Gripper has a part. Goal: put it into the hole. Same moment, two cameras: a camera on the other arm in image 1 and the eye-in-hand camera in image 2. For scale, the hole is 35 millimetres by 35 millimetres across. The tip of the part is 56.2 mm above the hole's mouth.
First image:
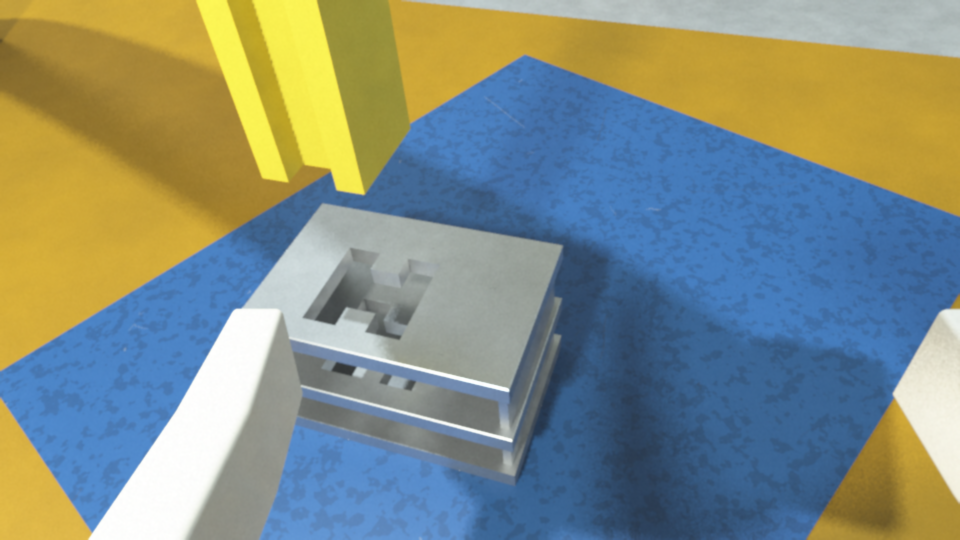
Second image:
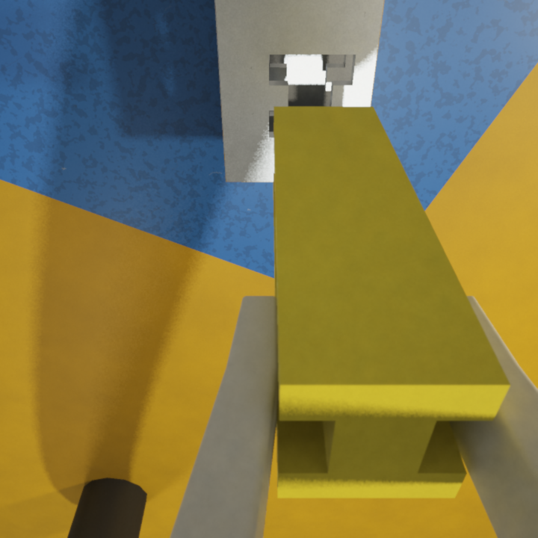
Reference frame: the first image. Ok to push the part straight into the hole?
Yes. It's lined up and straight, so push it straight in.
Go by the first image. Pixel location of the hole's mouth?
(372, 290)
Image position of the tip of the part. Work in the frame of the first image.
(338, 152)
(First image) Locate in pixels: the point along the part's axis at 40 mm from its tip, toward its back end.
(302, 15)
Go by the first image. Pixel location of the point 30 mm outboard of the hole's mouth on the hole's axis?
(355, 223)
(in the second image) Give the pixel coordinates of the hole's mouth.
(310, 98)
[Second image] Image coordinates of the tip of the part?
(320, 152)
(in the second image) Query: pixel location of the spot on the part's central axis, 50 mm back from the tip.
(337, 238)
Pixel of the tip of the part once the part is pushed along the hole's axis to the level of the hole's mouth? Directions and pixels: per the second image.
(310, 97)
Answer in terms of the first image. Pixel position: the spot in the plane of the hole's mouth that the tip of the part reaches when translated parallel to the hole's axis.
(374, 290)
